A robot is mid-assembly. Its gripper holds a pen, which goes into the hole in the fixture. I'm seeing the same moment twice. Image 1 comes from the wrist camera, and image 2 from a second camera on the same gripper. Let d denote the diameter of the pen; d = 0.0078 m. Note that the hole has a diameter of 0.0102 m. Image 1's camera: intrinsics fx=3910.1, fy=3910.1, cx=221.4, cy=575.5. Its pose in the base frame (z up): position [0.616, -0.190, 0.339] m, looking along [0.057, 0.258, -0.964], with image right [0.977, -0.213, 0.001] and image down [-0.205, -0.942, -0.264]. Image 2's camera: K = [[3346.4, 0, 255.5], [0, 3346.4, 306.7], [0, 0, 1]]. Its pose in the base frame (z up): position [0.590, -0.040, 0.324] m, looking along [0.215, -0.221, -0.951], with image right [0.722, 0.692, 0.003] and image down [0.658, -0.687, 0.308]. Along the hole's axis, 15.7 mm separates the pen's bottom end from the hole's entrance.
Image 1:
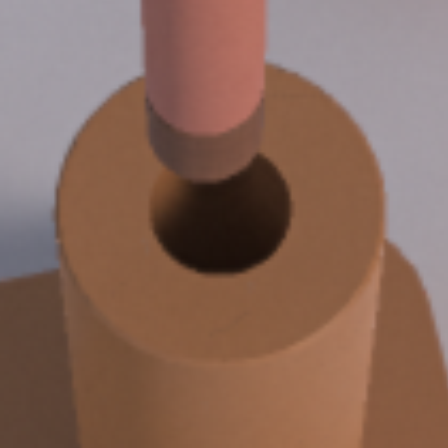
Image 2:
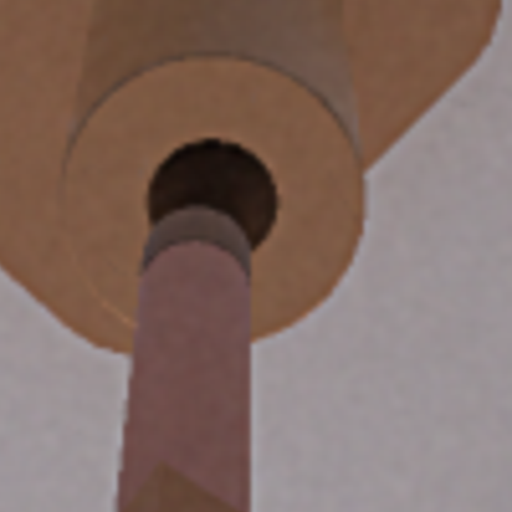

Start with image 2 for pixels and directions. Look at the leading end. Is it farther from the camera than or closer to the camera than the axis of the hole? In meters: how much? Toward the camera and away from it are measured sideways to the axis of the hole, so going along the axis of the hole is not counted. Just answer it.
closer, 0.0005 m

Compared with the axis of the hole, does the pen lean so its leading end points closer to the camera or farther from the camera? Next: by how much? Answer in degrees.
0 degrees
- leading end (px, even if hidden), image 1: [205, 132]
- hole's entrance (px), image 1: [220, 208]
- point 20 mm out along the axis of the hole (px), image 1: [220, 101]
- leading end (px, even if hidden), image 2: [196, 255]
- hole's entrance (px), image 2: [212, 202]
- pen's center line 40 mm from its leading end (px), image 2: [185, 448]
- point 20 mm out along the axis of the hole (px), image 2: [209, 281]
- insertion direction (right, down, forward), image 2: [0.00, -0.31, 0.95]
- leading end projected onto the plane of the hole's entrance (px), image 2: [199, 195]
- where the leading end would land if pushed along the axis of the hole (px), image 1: [206, 214]
